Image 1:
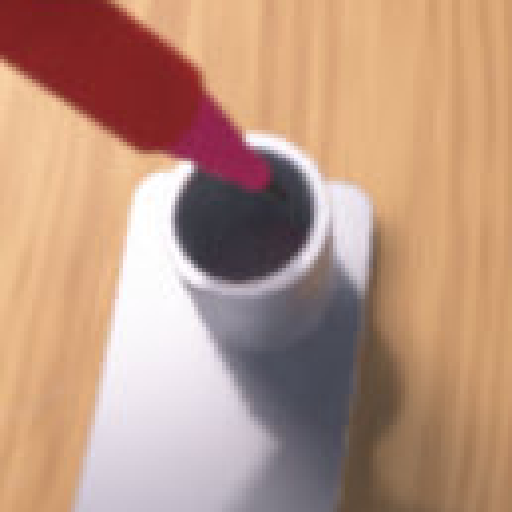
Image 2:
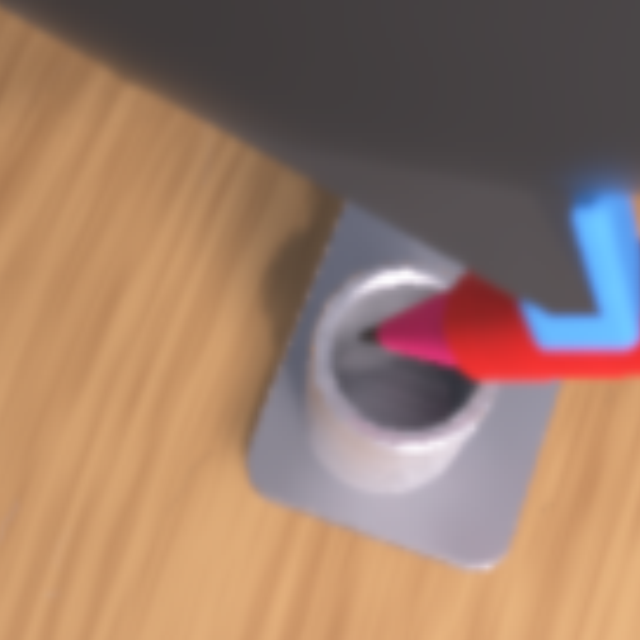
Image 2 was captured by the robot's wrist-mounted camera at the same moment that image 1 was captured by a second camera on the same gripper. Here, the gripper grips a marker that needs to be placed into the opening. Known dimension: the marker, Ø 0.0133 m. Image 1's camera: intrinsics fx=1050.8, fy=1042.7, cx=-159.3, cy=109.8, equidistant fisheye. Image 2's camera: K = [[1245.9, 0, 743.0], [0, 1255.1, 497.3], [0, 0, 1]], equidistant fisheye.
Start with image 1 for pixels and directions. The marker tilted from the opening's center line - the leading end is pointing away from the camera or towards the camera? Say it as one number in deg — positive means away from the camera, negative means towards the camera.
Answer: -13

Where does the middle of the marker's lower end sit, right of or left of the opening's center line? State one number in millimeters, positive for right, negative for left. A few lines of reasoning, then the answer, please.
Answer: Leading end at x=286, y=197, opening at x=243, y=213
Gap along the axis ≈ 3.8 mm
Pushed straight in, it lands at x=288, y=207
Its miss has a component of 44.6 px right
Scale that way ≈ 6.79 px/mm
Offset = 44.6 / 6.79 = 6.6 mm
Final answer: +6.6

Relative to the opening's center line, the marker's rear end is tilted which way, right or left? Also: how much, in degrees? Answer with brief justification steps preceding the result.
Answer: Leading end at x=286, y=197
50 mm back along its center line: x=45, y=21
If it were straight, that would be at x=245, y=12
The difference has a component of 200.2 px left
At about 9.28 px/mm, that's 200.2 / 9.28 = 21.6 mm
Its rear end leans asin(21.6 / 50) = 26° that way, so its leading end points right
Final answer: left, 26°

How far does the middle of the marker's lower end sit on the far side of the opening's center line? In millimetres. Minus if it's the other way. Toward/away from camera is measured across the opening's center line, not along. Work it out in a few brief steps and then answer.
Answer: Image 1: leading end at x=286, y=197, opening at x=243, y=213
Image 2: leading end at x=362, y=336, opening at x=408, y=352
Let g be the gap along the axis, d the offset away from image 1's camera, and s the offset to the right in image 1
s ≈ 6.6 mm
In image 1 it looks 0.2 mm out along the axis: 0.37 g + 0.93 d - 0.05 s = 0.2
In image 2 it looks -0.4 mm out along the axis: 0.31 g - 0.88 d - 0.36 s = -0.4
Solving: g = 3.8 mm, d = -0.9 mm
Final answer: -0.9
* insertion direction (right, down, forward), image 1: [0.44, 0.44, 0.78]
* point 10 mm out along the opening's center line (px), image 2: x=418, y=330
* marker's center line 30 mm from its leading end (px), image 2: x=498, y=322
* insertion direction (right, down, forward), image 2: [-0.37, 0.18, 0.91]
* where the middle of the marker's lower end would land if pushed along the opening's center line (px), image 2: x=360, y=345

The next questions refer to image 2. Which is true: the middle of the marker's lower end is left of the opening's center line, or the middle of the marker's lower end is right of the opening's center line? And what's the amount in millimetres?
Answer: left, 6.5 mm

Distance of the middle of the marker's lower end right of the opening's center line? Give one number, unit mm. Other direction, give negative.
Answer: -6.5
